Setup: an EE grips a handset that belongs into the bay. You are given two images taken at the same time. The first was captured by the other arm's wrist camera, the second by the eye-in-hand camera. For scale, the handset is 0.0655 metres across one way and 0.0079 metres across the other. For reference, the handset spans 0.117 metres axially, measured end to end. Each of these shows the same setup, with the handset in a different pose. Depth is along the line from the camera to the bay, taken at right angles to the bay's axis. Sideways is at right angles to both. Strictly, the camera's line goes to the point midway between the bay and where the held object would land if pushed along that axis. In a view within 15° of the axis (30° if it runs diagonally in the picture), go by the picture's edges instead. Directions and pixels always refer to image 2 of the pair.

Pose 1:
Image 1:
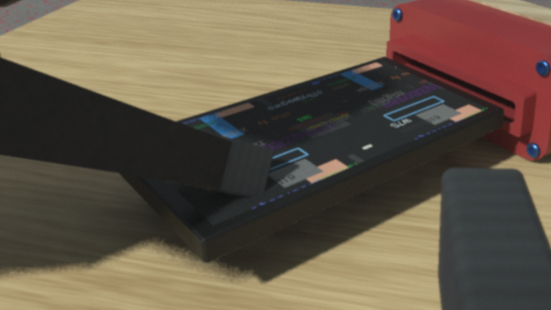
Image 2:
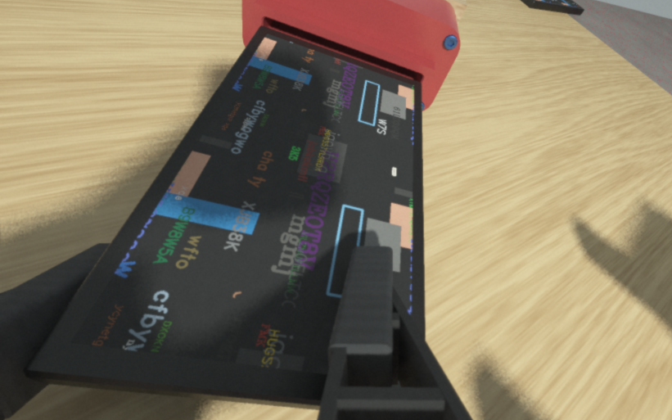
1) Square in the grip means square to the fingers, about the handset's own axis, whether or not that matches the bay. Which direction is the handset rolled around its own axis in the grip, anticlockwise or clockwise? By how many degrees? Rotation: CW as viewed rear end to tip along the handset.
clockwise, 19°

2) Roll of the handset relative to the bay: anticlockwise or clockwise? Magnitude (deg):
0°

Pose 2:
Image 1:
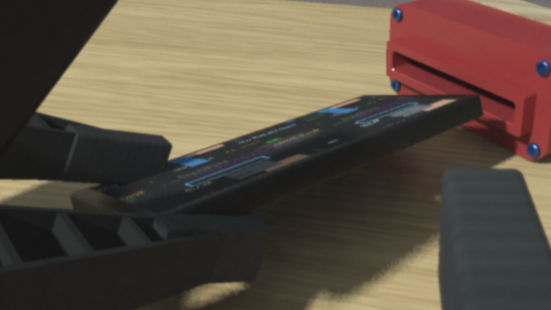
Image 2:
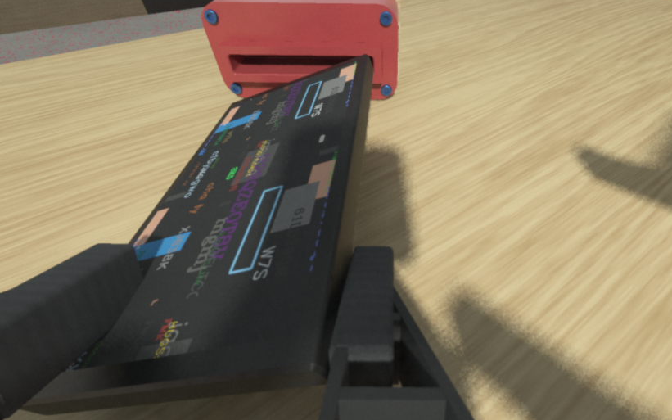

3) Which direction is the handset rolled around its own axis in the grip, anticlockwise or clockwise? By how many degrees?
anticlockwise, 20°

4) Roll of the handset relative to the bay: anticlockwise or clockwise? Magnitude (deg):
anticlockwise, 20°

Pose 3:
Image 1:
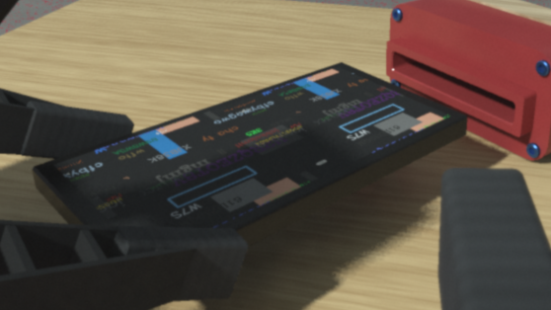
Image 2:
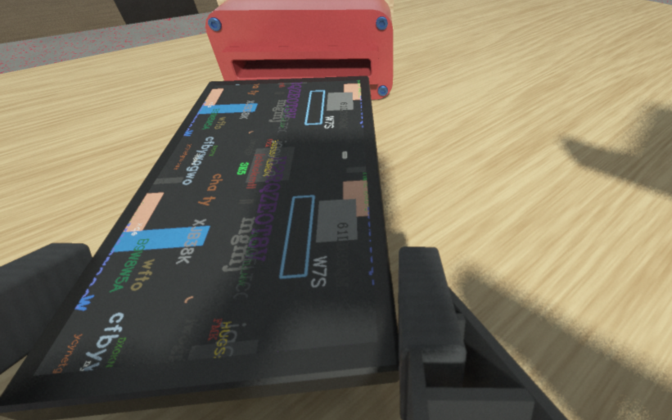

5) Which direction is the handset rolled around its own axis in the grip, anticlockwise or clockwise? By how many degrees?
0°

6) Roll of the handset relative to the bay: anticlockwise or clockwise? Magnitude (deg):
0°

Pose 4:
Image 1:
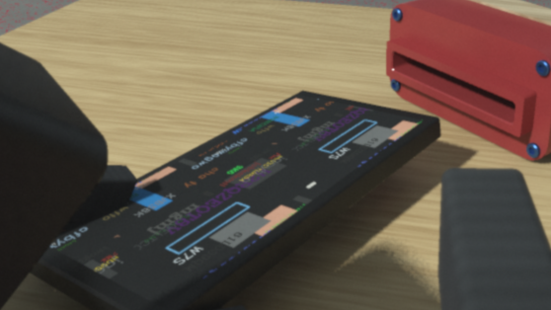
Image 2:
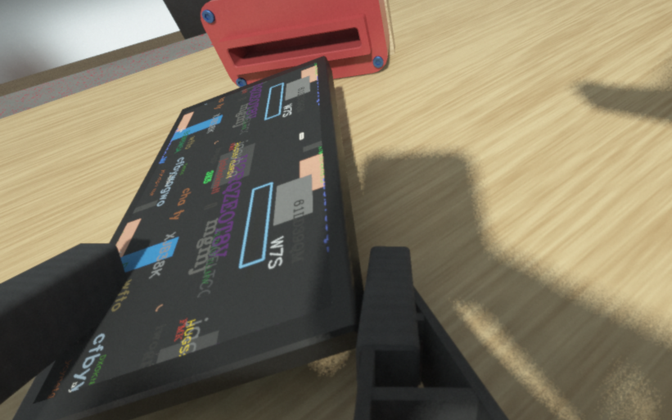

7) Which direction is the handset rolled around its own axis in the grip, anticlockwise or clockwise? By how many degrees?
anticlockwise, 16°

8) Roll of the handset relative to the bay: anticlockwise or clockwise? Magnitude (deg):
anticlockwise, 7°

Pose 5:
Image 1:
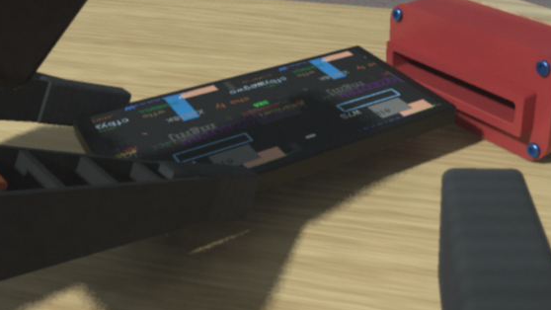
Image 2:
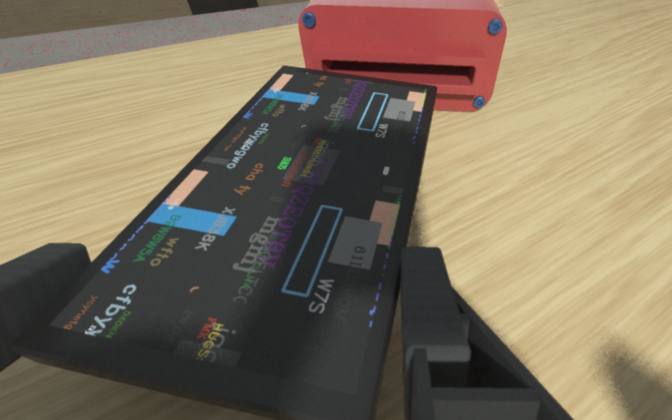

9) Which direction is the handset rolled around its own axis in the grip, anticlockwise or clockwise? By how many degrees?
clockwise, 3°

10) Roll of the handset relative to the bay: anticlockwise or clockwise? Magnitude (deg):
clockwise, 3°

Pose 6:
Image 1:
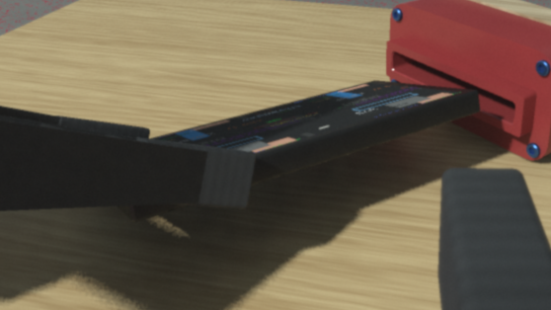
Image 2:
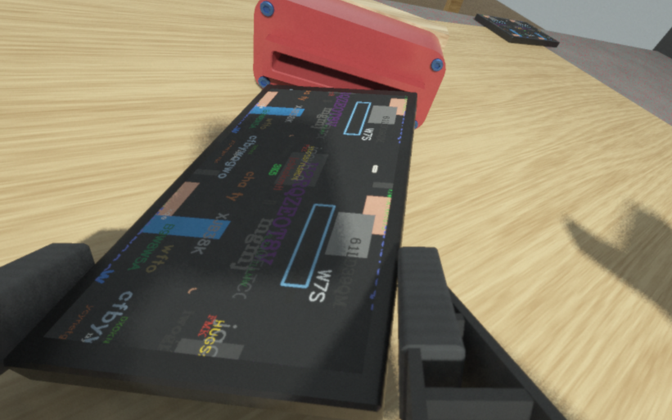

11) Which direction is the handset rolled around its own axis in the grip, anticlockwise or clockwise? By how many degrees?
0°

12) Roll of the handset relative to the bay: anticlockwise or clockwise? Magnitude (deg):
anticlockwise, 17°
